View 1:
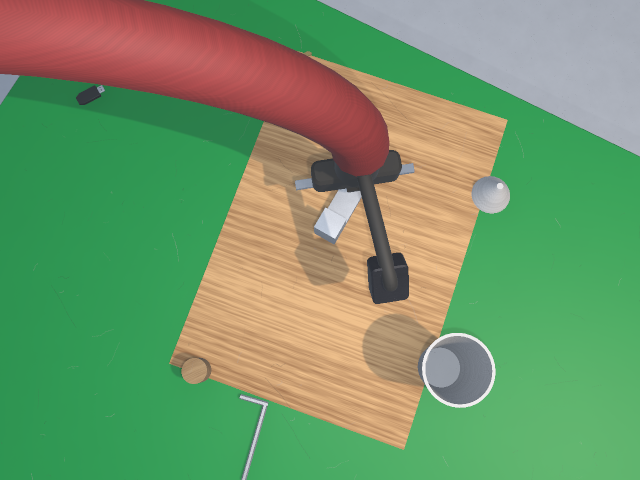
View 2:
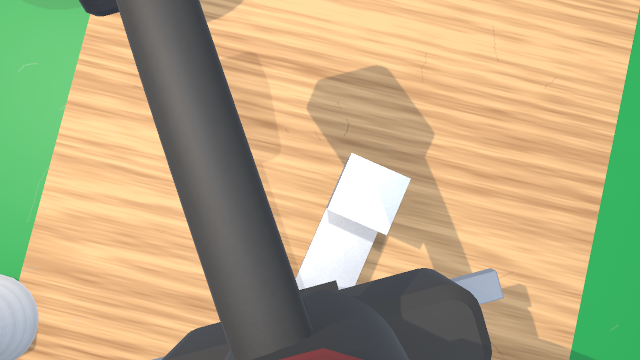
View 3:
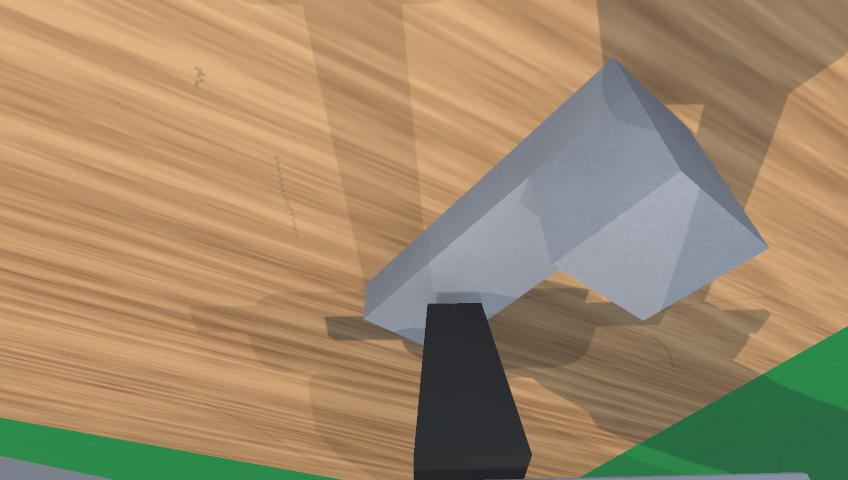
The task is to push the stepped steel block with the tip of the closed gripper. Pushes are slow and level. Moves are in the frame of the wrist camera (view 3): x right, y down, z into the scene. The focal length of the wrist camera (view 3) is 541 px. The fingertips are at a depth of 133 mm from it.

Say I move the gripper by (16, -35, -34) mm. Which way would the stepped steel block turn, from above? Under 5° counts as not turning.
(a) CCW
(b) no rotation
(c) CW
c
